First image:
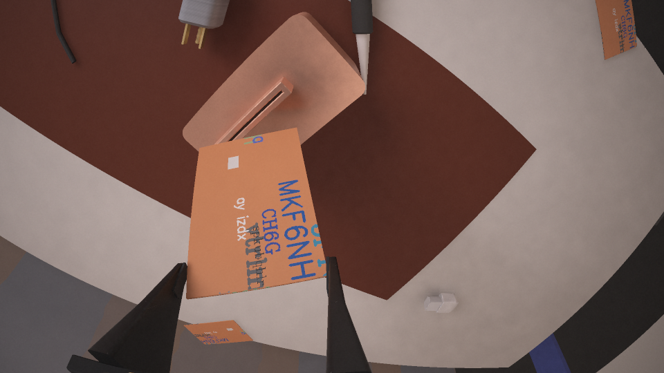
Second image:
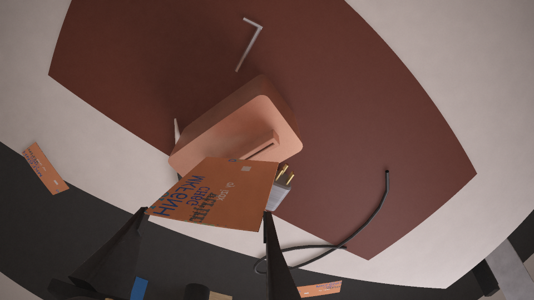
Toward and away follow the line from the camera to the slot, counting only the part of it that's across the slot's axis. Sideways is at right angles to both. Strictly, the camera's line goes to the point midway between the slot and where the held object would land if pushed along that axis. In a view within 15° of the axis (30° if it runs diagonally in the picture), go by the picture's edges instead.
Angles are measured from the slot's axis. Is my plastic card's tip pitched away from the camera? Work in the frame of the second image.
Yes.
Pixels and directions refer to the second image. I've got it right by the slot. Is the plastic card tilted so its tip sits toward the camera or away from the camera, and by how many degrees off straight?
Tip away from the camera, 15°
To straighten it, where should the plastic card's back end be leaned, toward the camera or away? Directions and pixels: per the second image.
It should be leaned away from the camera.
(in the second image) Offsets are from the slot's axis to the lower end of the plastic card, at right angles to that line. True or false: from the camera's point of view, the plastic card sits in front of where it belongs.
True
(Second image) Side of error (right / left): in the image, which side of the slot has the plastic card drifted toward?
Left
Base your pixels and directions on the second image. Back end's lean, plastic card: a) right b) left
b
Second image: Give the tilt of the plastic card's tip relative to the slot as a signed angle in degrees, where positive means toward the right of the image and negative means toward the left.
+11°
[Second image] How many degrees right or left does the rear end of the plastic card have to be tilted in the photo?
11° right.
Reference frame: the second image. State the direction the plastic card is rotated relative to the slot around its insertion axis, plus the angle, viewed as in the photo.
clockwise, 35°
